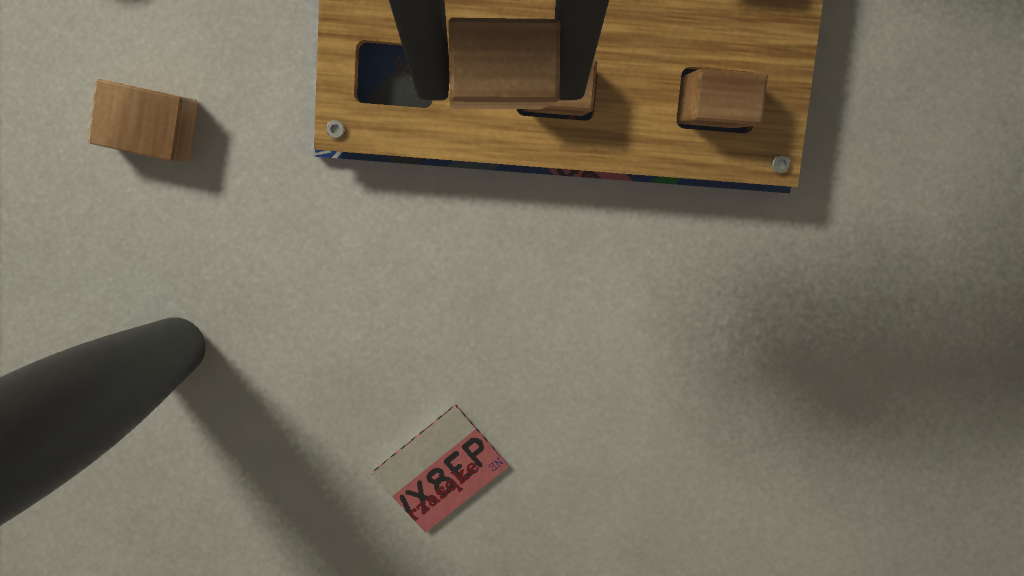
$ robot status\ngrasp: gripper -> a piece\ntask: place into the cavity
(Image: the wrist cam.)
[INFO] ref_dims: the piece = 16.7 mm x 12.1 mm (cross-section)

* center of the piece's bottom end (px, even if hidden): (496, 74)
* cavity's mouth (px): (394, 74)
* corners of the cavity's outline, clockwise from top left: (356, 39), (435, 45), (432, 108), (353, 102)
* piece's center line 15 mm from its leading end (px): (502, 65)
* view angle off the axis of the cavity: 9°
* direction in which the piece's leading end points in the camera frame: [-0.08, -0.17, 0.98]
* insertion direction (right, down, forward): [-0.02, -0.17, 0.99]

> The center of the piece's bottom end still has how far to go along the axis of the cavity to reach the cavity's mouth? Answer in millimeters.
Unclear when looking along the axis: roughly 52 to 74 mm. A side view would help.
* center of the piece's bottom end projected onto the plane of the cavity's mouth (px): (497, 98)
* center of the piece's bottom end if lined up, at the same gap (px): (348, 38)
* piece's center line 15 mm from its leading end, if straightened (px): (496, 64)

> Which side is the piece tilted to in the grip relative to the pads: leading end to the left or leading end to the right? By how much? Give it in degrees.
left, 4°

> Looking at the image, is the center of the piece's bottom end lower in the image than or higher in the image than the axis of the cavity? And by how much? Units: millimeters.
lower, 6.0 mm

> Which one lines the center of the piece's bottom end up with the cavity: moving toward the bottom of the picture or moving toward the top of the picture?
up

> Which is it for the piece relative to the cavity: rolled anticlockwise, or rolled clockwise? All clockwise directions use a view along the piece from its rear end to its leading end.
anticlockwise

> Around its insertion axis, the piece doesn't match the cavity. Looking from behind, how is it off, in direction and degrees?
Counter-clockwise by 4°

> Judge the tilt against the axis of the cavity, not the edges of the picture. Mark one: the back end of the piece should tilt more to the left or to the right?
left

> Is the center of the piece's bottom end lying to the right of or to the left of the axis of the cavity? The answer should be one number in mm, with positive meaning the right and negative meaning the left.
+25.9

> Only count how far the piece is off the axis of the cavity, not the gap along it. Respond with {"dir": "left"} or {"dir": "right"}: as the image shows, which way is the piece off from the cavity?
{"dir": "right"}
